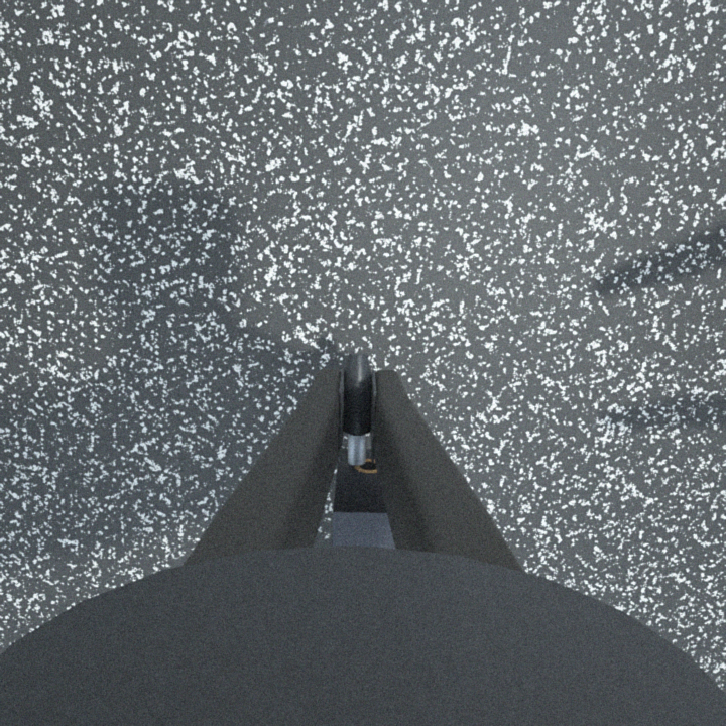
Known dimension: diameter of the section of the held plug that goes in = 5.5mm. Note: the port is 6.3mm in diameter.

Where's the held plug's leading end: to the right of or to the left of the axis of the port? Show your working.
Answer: Tip at [356, 464], port at [369, 465]
Gap along the axis ≈ 0.3 mm
Pushed straight in, it lands at [356, 465]
Its miss has a component of 13.2 px to the left
Scale that way ≈ 3.2 px/mm
Offset = 13.2 / 3.2 = 4.1 mm
Final answer: Left

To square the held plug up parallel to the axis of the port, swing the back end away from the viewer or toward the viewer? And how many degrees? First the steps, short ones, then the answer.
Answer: If it were straight, the held plug would be seen about 64° from end-on
It's seen about 70° from end-on
Its back end leans 70 - 64 = 6° away from the viewer, so its tip points toward the viewer
Final answer: Toward, 6°

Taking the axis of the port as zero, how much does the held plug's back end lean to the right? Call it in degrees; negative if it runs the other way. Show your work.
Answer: Tip at [356, 464]
30 mm back along its center line: [358, 369]
If it were straight, that would be at [358, 372]
The difference has a component of 0.4 px to the left
At about 3.33 px/mm, that's 0.4 / 3.33 = 0.1 mm
Its back end leans asin(0.1 / 30) = 0° that way
Final answer: 0

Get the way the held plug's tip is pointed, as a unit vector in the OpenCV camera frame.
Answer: [-0.02, 0.99, 0.17]

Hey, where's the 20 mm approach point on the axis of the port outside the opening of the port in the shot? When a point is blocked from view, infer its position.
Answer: [371, 405]

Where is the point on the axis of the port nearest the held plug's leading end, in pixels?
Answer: [369, 464]
